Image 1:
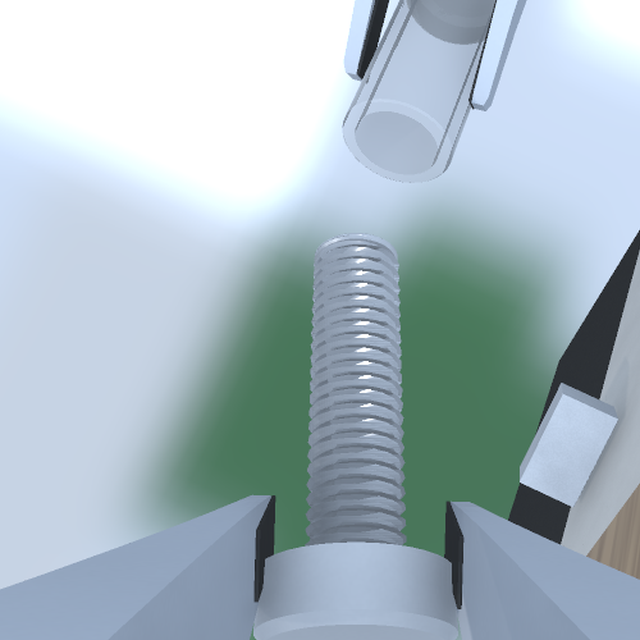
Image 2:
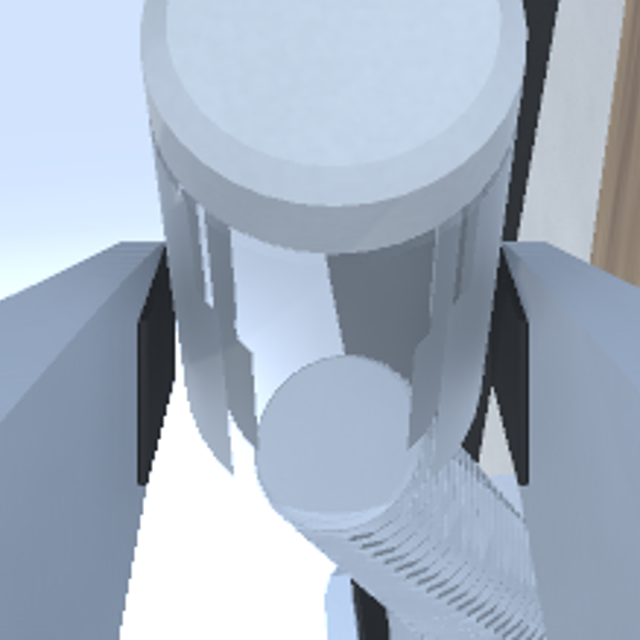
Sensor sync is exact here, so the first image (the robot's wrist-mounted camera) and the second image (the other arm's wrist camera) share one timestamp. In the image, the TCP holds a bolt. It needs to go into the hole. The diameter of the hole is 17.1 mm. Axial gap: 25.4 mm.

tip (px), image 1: [356, 255]
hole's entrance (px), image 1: [396, 144]
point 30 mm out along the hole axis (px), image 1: [346, 261]
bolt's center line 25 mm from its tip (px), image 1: [356, 375]
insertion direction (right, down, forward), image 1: [0.32, -0.79, 0.53]
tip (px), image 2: [335, 439]
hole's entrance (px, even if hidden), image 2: [333, 368]
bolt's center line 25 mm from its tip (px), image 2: [418, 523]
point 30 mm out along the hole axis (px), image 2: [332, 504]
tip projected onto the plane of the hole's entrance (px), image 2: [336, 318]
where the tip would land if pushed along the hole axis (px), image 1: [396, 158]
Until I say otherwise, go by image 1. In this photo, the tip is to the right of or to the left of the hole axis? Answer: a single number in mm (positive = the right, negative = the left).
1.1
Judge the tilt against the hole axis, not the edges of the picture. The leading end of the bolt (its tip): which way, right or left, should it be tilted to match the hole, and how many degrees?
Right, 18°
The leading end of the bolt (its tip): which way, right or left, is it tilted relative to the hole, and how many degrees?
Left, 18°
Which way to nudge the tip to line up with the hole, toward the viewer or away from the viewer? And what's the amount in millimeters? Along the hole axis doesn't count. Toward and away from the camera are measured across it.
3.9 mm toward
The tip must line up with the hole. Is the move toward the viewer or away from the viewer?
toward
